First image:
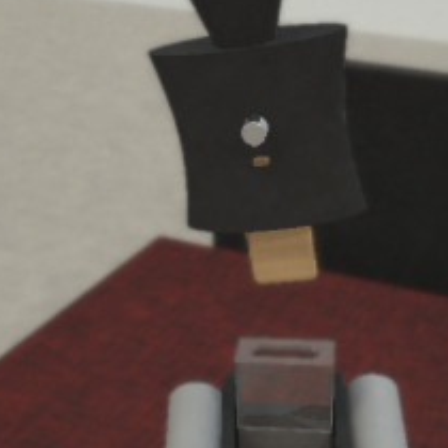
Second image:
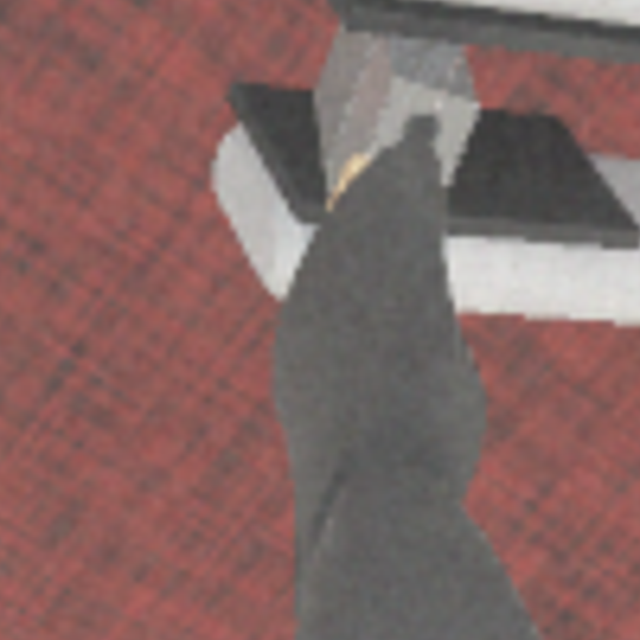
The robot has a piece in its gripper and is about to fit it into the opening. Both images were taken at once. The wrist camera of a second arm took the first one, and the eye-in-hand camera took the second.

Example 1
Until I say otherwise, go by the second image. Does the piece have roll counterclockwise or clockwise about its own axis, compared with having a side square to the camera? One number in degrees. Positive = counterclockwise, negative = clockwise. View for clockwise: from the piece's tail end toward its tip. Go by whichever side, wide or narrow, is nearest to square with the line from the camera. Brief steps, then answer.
Across its tip, its midline runs from (330, 201) to (353, 207)
Square to the camera, that would run from (329, 206) to (354, 202)
So it's rolled about 28° clockwise
Final answer: -28
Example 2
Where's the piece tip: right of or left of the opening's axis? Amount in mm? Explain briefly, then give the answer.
Tip at (342, 204), opening at (406, 172)
Gap along the axis ≈ 7.8 mm
Pushed straight in, it lands at (334, 153)
Its miss has a component of 67.2 px left
Scale that way ≈ 14.92 px/mm
Offset = 67.2 / 14.92 = 4.5 mm
Final answer: 4.5 mm left
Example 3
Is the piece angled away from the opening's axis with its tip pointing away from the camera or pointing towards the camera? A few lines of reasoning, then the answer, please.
Tip at (342, 204)
30 mm back along its center line: (387, 507)
If it were straight, that would be at (379, 443)
The difference has a component of 66.7 px away from the camera
At about 15.32 px/mm, that's 66.7 / 15.32 = 4.4 mm
Its tail end leans asin(4.4 / 30) = 8° that way, so its tip points towards the camera
Final answer: towards
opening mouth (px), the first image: (285, 351)
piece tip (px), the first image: (286, 278)
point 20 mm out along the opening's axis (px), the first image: (283, 204)
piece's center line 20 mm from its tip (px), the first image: (261, 129)
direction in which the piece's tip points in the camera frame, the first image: [0.15, 0.83, 0.54]
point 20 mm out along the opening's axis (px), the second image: (434, 313)
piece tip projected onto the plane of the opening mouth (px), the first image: (286, 331)
